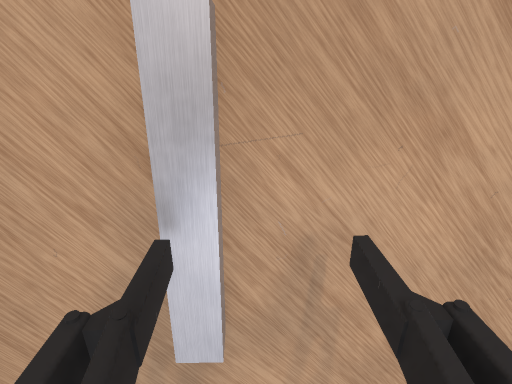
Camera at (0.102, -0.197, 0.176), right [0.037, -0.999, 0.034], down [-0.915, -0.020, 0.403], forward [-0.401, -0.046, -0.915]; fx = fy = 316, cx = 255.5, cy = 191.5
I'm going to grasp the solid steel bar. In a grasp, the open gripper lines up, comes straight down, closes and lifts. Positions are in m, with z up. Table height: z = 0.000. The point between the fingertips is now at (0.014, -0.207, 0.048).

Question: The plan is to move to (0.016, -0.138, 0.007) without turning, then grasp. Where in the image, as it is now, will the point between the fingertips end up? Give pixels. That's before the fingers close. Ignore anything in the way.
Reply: (140, 208)

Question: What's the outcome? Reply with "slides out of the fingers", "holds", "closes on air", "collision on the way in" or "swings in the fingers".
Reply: collision on the way in

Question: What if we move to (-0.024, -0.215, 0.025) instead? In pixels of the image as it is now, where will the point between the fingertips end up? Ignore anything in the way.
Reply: (270, 282)
